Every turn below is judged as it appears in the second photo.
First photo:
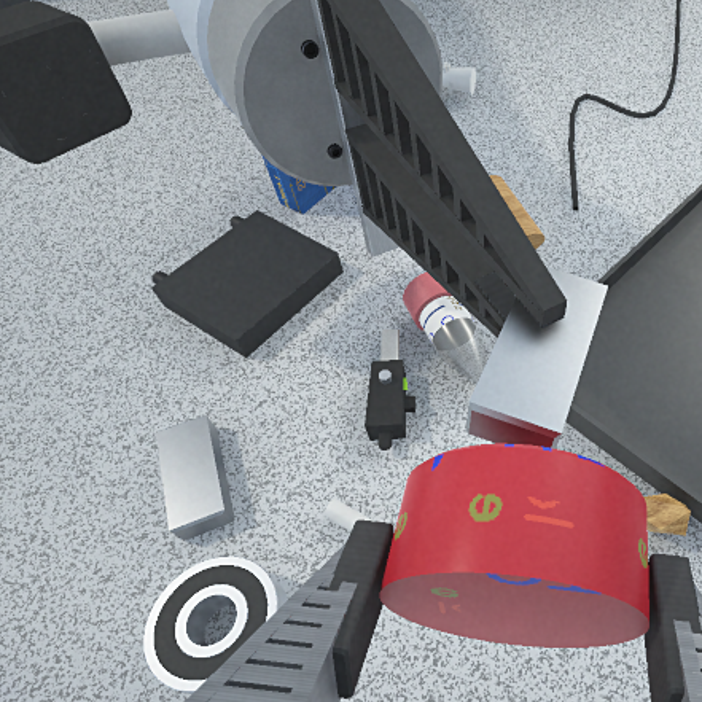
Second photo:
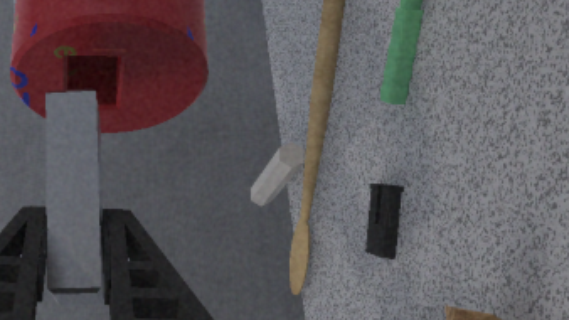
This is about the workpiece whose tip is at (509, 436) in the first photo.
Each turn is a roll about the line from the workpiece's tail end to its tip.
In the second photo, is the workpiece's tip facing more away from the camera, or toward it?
away

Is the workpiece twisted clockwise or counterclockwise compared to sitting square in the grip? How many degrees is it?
5 degrees counterclockwise
